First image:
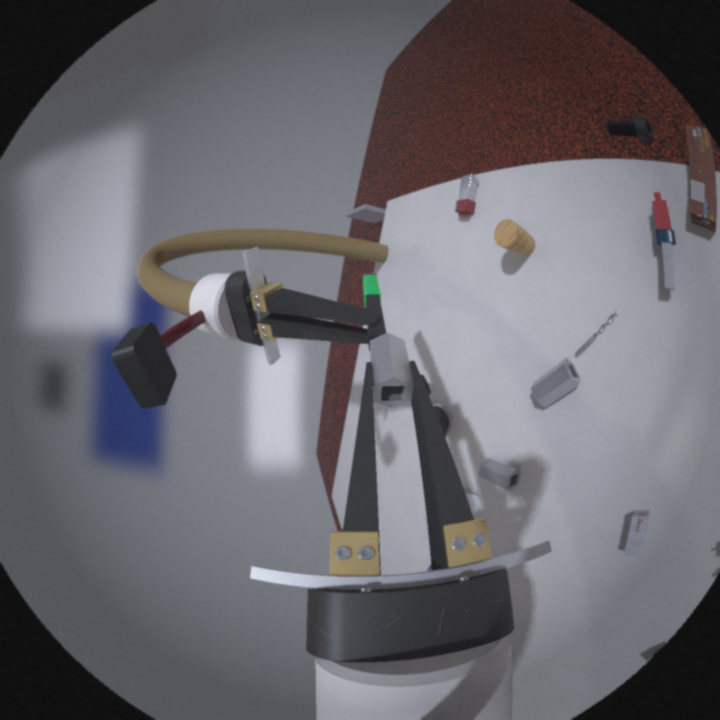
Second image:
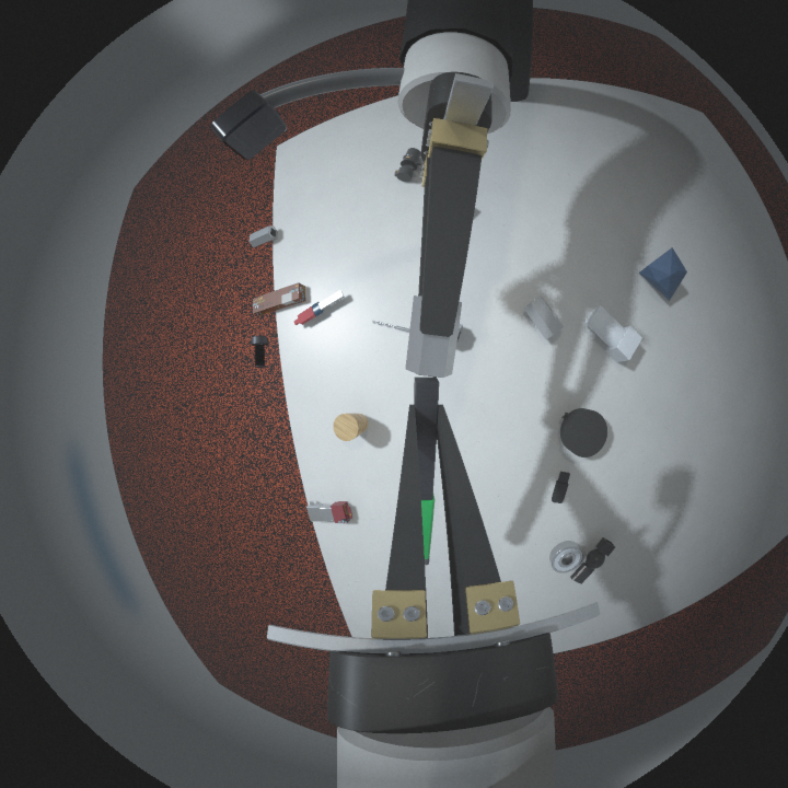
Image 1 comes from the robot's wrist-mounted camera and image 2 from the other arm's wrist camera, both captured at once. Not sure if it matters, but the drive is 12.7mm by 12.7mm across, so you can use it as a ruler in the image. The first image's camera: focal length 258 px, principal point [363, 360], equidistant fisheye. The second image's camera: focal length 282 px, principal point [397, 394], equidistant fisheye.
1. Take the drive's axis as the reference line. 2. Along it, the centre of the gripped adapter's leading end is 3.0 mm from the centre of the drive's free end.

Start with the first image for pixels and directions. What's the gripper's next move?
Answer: Swing the gripped adapter's back end 6 degrees toward the camera, pivoting on its leading end. Shift the gripped adapter 5.7 mm left and 2.8 mm toward the camera. Then guide it straight on.
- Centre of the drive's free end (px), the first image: [377, 343]
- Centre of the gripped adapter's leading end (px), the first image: [386, 347]
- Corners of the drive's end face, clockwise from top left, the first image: [368, 335], [387, 335], [386, 350], [368, 351]
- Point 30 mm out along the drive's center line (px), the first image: [381, 370]
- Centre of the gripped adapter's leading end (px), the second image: [428, 371]
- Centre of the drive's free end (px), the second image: [426, 379]
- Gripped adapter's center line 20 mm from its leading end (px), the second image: [433, 336]
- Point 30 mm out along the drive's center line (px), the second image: [427, 323]
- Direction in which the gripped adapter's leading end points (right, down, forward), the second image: [-0.11, 0.95, 0.29]
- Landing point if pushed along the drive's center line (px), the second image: [428, 377]
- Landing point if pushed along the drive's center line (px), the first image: [386, 345]

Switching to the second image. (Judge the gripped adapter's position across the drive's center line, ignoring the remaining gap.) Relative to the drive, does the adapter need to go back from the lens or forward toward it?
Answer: Forward toward the lens, 6.2 mm.

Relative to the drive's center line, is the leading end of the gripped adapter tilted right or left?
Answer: Left
